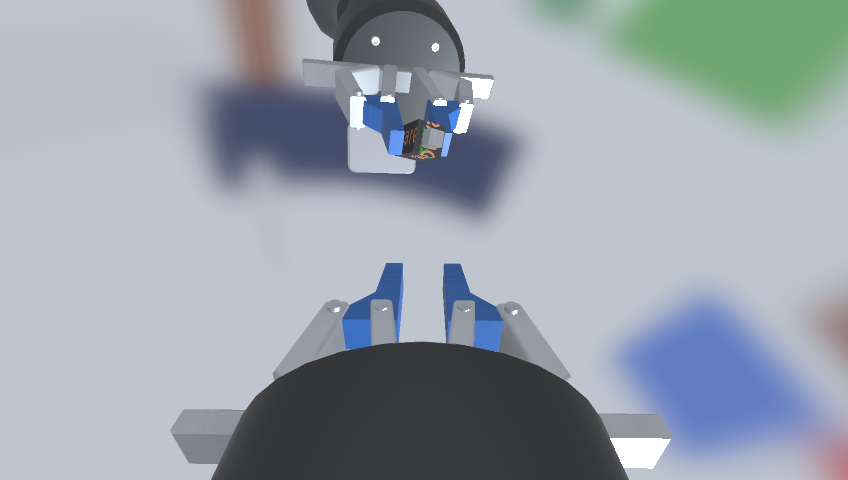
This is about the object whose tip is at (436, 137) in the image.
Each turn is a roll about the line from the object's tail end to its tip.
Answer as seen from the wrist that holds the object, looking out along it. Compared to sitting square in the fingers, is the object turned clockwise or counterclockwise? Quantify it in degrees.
10 degrees counterclockwise
